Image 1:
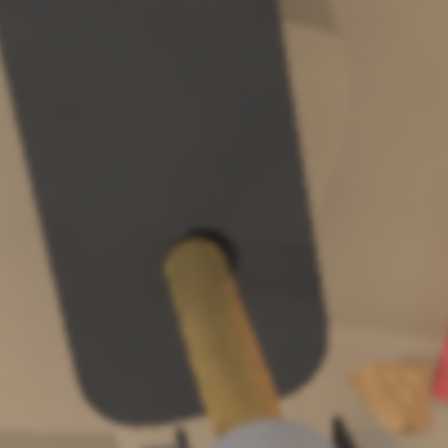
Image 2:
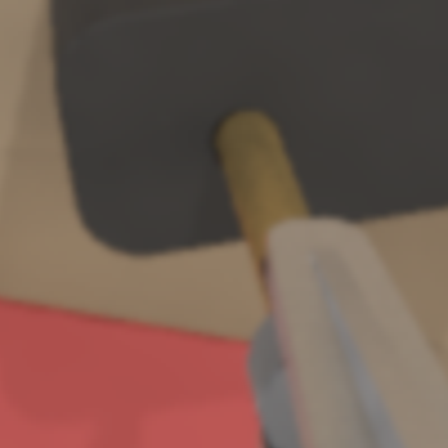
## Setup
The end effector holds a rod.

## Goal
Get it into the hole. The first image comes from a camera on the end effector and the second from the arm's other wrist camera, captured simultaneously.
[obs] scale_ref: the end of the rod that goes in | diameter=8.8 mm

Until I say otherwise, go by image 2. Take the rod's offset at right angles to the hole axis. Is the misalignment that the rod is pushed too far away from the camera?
No
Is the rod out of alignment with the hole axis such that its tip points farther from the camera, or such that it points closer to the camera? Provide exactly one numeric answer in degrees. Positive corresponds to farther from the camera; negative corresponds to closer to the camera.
0
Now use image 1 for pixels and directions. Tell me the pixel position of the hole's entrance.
(203,261)
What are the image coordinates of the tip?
(195,266)
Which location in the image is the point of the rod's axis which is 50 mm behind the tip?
(252,436)
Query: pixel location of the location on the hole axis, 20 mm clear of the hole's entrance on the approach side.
(223,319)
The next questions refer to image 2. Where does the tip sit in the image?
(246,138)
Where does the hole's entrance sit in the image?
(244,142)
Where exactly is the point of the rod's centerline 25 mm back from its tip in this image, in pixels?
(272,213)
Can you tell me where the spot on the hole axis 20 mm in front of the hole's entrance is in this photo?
(264,201)
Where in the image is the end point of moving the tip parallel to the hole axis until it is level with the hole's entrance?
(244,132)
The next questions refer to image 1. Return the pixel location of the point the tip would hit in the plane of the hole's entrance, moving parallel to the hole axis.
(193,261)
